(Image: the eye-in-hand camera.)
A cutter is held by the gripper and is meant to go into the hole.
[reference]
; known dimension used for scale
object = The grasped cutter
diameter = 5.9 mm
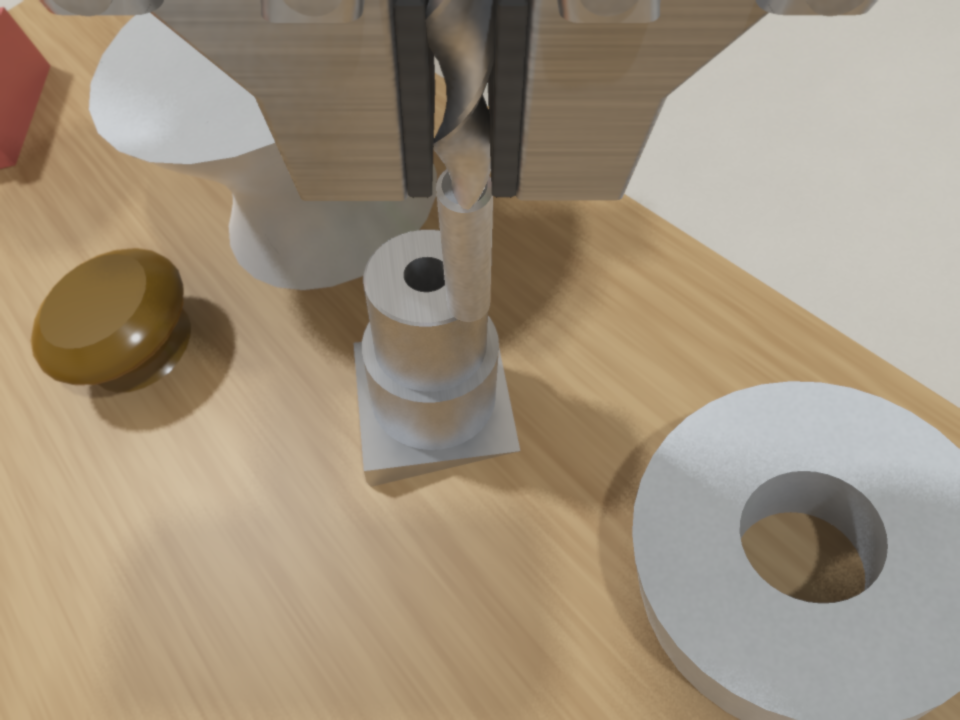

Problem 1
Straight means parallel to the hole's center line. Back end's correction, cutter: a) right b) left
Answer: a

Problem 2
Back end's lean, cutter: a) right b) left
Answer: b

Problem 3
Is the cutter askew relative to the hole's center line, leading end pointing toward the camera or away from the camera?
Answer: Away

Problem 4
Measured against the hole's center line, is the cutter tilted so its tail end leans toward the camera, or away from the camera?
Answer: Toward

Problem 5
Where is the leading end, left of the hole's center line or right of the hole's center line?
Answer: Right

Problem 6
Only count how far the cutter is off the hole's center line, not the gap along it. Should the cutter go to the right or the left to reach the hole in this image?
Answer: The left

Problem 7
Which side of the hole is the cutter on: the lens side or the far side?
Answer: the lens side

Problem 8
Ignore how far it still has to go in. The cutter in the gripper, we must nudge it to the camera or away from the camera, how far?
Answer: Away from the camera, 7.4 mm.
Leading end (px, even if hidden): (468, 303)
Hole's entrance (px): (426, 274)
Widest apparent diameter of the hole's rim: 47 px
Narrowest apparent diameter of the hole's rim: 35 px
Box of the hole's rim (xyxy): [403, 256, 449, 292]
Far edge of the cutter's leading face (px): (467, 288)
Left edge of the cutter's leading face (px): (451, 304)
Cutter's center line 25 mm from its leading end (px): (465, 208)
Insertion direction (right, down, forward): [-0.01, 0.56, 0.83]
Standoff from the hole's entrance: 2.3 mm
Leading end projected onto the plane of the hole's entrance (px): (468, 314)
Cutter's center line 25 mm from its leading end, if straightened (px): (470, 164)
